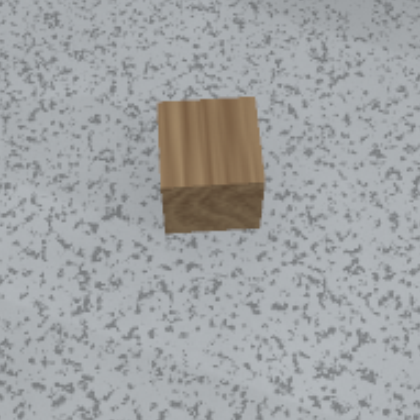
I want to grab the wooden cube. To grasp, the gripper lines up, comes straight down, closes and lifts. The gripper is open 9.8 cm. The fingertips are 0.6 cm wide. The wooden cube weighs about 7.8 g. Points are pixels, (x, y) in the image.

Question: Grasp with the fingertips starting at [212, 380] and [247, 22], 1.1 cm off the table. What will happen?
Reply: It's held firmly, and lifts cleanly.
